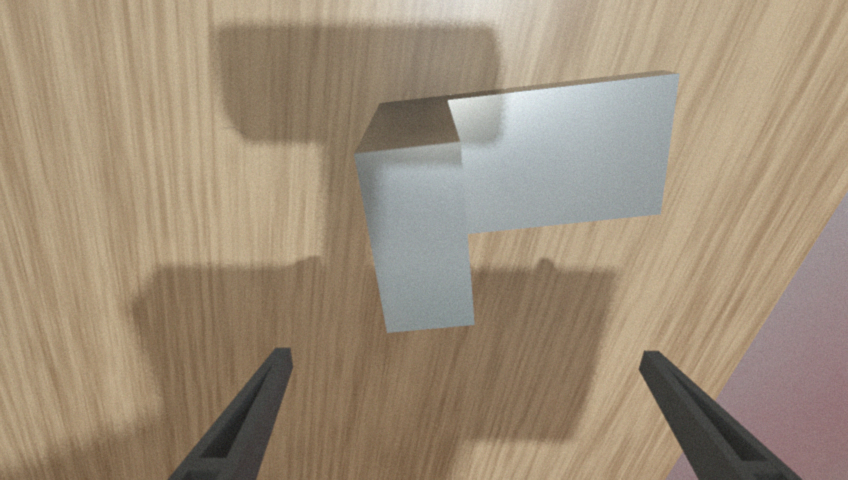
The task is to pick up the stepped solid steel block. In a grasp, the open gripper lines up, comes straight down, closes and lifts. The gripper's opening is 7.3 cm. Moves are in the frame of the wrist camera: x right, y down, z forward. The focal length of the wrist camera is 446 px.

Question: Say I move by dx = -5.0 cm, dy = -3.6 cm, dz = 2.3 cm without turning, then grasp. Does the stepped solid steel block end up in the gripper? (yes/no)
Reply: no

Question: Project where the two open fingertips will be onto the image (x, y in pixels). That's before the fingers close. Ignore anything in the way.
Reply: (124, 196) and (404, 199)

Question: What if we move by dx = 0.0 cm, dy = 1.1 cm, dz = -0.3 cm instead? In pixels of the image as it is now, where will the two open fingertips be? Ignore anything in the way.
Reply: (288, 415) and (647, 417)

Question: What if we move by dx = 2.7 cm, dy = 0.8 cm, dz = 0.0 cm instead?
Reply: (420, 396) and (768, 398)

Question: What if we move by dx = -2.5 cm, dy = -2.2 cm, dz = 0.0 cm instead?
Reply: (172, 249) and (521, 252)

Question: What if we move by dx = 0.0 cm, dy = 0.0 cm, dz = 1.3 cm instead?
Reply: (308, 343) and (614, 345)

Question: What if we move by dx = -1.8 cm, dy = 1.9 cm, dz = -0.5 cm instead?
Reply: (192, 461) and (560, 463)

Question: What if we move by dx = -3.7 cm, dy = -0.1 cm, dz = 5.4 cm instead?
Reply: (227, 311) and (449, 313)

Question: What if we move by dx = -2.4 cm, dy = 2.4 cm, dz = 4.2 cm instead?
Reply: (255, 398) and (495, 400)
